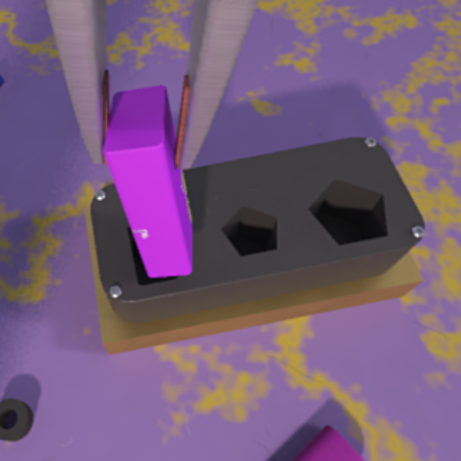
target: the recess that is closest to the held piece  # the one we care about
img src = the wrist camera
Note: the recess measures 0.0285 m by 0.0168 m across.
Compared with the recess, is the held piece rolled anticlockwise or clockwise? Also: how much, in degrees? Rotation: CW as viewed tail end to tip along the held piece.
clockwise, 12°
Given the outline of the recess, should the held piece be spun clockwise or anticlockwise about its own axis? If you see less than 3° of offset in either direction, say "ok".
anticlockwise
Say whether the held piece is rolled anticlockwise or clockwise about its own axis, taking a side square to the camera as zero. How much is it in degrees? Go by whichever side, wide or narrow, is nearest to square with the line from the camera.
clockwise, 13°
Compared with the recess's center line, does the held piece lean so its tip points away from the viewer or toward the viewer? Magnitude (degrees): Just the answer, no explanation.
toward, 12°
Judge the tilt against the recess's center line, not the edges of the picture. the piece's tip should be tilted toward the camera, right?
no
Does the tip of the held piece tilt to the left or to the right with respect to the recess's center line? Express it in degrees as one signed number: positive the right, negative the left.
7
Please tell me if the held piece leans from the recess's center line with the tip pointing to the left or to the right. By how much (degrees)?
right, 7°
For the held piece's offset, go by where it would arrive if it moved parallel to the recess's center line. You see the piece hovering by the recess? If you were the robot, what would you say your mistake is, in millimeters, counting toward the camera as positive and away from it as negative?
+4.9 mm
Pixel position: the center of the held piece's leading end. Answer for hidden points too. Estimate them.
(170, 245)
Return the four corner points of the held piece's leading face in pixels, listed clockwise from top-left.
(152, 220), (190, 217), (191, 274), (148, 277)
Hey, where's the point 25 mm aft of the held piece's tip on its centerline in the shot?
(158, 200)
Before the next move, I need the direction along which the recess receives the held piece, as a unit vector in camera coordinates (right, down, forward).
[0.08, 0.44, 0.89]
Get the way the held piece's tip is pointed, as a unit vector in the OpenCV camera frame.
[0.21, 0.60, 0.77]
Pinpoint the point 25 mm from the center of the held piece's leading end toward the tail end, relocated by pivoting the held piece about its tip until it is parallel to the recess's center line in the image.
(168, 211)
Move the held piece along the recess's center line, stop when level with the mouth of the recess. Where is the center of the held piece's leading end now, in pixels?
(171, 259)
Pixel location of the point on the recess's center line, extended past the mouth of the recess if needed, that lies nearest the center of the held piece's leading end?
(150, 236)
